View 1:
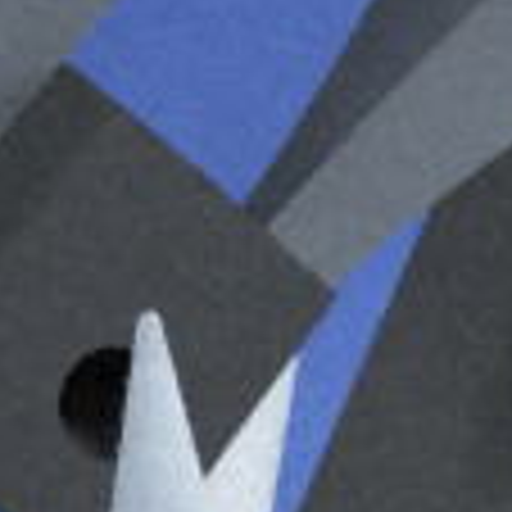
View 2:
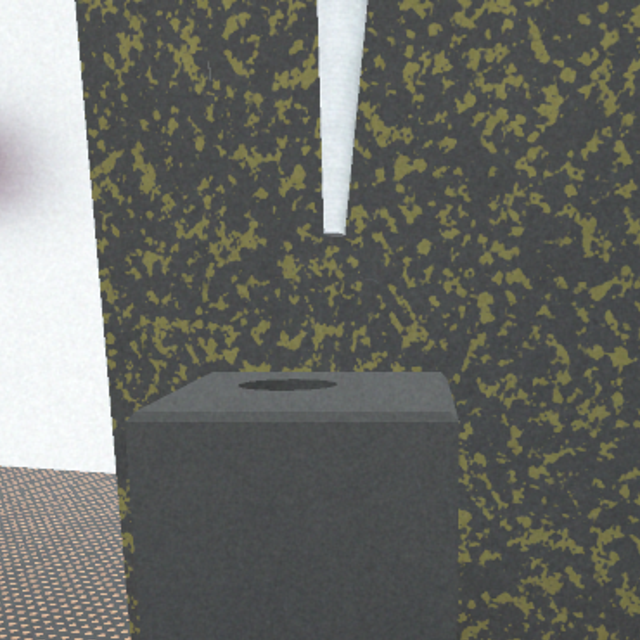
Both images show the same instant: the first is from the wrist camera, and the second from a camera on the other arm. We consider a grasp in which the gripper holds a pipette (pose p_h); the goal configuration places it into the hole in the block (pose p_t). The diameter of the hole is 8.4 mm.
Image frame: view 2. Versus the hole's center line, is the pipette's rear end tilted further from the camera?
yes

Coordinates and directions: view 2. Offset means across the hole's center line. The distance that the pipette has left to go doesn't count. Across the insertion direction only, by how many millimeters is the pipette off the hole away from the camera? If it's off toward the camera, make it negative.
-7.5 mm

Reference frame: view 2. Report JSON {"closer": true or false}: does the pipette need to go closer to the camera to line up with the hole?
{"closer": false}

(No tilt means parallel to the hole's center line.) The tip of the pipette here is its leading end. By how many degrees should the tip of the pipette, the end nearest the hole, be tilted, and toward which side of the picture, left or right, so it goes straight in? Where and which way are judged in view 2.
3.4° to the right

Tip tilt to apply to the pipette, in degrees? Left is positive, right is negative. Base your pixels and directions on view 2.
-3.4°

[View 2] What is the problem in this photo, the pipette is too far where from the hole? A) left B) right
B

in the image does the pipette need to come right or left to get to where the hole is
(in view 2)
left
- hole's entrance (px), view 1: [113, 403]
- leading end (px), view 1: [149, 322]
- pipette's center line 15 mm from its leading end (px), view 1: [154, 401]
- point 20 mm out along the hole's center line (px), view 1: [158, 480]
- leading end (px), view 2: [334, 234]
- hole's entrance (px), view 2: [288, 384]
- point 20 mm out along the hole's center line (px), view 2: [279, 132]
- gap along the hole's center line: 12.0 mm
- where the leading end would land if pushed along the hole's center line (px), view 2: [337, 395]
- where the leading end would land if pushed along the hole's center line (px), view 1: [123, 286]
